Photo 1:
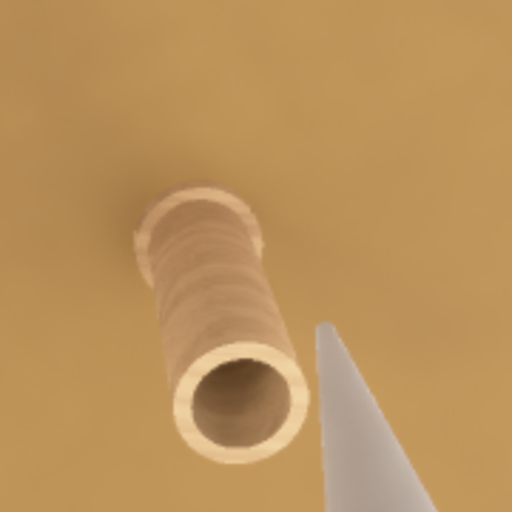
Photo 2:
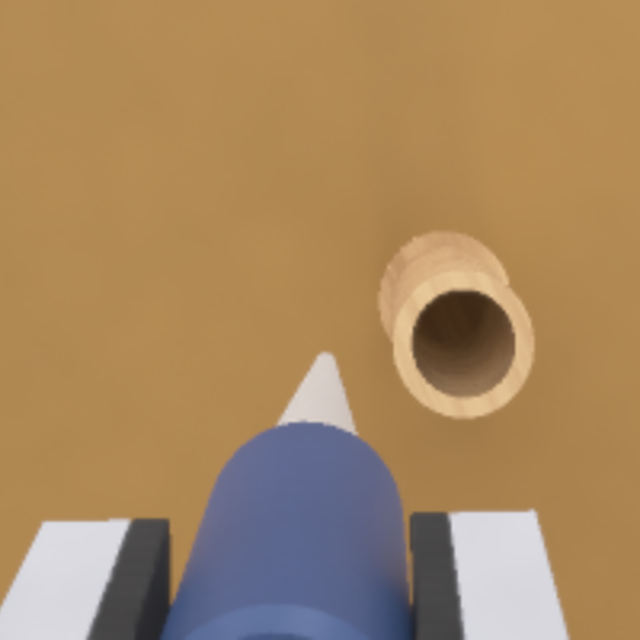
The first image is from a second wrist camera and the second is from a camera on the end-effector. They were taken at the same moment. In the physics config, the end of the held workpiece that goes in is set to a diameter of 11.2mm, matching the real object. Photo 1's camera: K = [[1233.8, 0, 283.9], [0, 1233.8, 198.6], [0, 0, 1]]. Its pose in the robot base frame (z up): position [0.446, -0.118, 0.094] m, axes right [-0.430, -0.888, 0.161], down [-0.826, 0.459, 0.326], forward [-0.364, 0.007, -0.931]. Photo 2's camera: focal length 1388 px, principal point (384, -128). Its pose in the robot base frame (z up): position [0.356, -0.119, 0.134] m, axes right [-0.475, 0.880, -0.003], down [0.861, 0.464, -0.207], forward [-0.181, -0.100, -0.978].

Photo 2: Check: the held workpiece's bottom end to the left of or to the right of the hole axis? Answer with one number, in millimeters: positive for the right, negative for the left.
-16.3
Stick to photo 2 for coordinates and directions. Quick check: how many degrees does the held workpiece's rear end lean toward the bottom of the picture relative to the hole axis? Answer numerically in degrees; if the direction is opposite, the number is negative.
5
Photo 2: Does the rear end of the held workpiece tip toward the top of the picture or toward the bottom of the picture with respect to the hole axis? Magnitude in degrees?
5° down
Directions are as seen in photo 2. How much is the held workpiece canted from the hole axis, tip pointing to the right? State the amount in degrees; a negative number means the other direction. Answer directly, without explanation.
-1
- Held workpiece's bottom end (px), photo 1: (324, 330)
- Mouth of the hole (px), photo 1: (241, 404)
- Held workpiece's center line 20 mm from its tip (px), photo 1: (348, 409)
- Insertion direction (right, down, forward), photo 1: [-0.16, -0.33, 0.93]
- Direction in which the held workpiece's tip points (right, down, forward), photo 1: [-0.08, -0.29, 0.95]
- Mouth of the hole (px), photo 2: (463, 343)
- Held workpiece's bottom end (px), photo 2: (325, 362)
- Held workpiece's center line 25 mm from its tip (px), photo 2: (318, 421)
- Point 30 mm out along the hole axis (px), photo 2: (479, 380)
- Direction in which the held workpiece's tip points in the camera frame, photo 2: [-0.01, 0.12, 0.99]
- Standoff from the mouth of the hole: 9.3 mm
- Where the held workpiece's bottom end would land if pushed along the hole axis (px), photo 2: (328, 352)
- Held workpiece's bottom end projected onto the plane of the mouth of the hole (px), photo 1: (310, 298)
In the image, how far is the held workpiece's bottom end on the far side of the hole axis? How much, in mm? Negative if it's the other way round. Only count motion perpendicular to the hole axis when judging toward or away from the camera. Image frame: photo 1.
-10.6
